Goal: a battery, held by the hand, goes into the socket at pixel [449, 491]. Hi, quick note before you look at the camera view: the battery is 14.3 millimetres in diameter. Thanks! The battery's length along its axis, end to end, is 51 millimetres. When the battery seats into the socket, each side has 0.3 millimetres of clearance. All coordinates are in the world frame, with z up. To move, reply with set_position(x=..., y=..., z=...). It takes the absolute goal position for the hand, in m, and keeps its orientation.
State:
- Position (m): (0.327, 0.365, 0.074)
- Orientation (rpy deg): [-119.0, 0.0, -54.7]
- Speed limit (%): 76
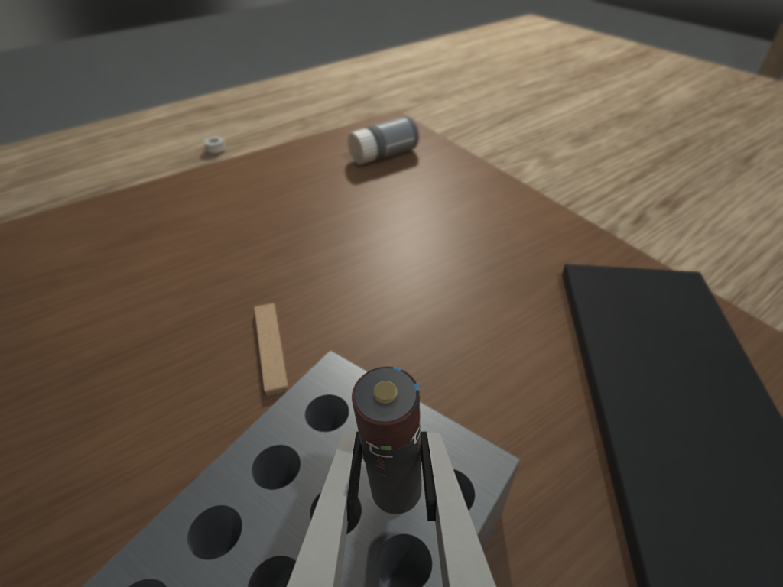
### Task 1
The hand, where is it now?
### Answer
(0.327, 0.365, 0.074)
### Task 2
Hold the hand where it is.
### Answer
set_position(x=0.327, y=0.365, z=0.074)
